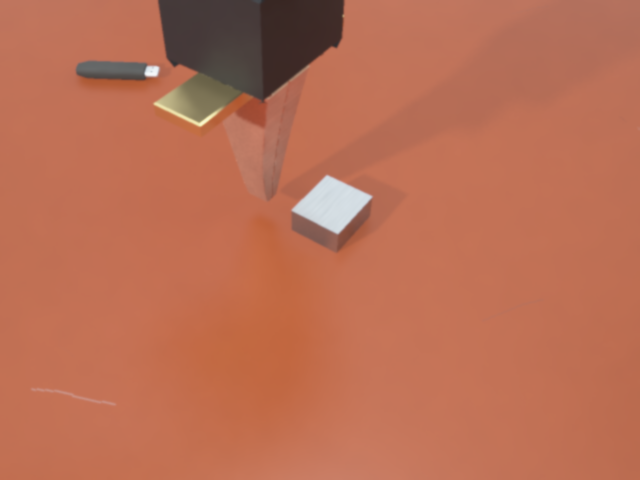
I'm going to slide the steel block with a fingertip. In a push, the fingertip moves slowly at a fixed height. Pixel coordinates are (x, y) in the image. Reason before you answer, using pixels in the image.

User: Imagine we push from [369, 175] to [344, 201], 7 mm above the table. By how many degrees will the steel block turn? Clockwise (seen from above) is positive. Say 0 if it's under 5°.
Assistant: Center of mass: [331, 213]
Looking along the push, its line passes 1 mm left of the center of mass.
That leaves almost no lever to turn it.
Answer: 0
